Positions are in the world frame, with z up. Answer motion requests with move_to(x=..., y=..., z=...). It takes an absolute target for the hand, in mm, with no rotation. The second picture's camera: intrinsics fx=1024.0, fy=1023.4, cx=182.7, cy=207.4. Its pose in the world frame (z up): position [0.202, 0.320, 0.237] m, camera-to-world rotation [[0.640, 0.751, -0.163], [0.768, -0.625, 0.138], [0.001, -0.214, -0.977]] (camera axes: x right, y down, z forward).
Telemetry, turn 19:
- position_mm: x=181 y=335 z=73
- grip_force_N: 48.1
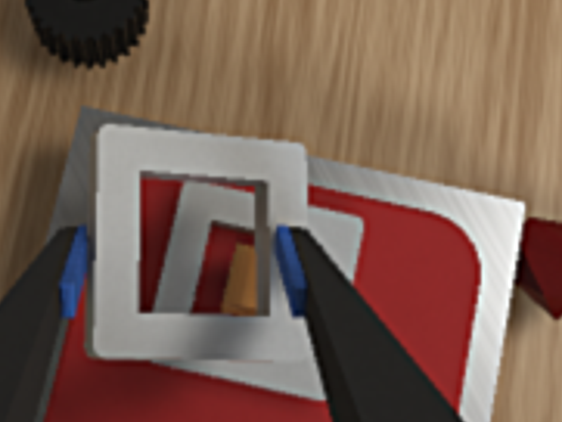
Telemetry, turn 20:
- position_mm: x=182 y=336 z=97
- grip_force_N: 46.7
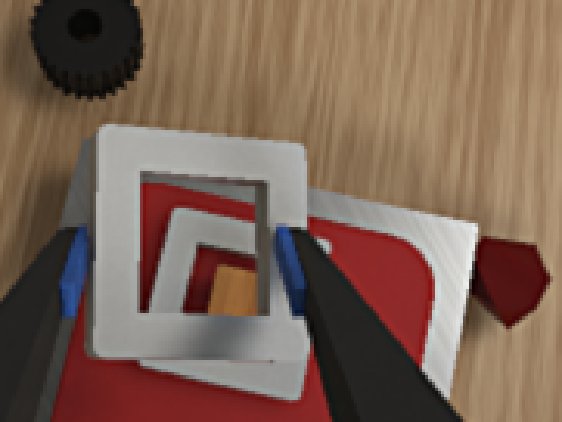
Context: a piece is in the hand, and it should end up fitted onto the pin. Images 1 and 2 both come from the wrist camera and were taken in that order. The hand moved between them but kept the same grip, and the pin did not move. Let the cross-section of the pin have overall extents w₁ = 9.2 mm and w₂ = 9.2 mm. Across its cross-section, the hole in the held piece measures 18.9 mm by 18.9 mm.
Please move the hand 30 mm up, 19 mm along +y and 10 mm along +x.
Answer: move_to(x=192, y=355, z=127)

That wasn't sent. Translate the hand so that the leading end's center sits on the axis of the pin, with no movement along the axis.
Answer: move_to(x=188, y=342, z=97)

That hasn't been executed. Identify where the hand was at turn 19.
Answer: x=181 y=335 z=73
